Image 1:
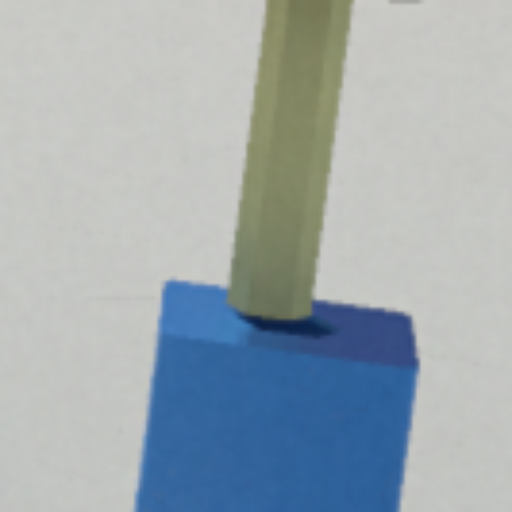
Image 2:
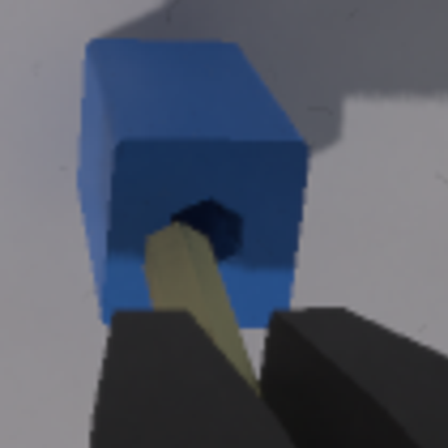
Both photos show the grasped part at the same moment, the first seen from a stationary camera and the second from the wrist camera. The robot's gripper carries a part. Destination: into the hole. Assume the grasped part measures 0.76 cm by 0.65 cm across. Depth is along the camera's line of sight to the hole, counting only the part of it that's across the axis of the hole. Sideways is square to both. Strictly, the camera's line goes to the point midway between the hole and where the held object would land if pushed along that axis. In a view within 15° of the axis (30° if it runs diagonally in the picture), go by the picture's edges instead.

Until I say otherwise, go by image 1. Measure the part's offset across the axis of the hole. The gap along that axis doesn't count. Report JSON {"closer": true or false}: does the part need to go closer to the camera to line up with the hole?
{"closer": true}
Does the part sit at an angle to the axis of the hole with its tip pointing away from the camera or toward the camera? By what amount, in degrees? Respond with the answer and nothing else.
toward, 1°
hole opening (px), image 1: (288, 322)
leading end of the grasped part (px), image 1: (268, 309)
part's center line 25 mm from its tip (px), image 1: (305, 31)
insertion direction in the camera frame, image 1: [-0.13, 0.99, 0.09]
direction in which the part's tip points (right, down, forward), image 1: [-0.13, 0.99, 0.07]
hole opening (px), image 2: (204, 237)
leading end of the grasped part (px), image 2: (175, 253)
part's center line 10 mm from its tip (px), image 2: (187, 296)
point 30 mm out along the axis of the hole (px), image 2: (261, 384)
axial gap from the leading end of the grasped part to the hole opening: 0.2 mm
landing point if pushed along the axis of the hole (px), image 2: (175, 252)
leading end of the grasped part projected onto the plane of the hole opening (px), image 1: (267, 311)
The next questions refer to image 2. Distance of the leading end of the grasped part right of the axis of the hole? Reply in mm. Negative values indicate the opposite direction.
-3.5
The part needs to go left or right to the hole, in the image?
Right
